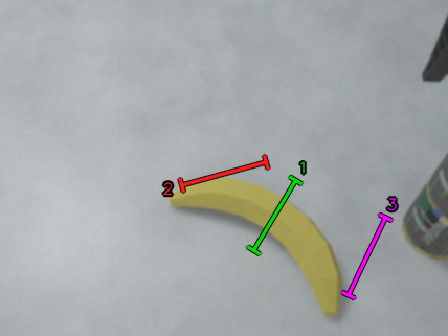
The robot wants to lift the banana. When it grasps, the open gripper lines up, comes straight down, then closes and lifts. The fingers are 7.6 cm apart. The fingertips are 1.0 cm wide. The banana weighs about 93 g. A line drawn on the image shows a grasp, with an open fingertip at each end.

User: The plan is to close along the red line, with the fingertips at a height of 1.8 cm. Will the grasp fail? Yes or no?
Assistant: Yes
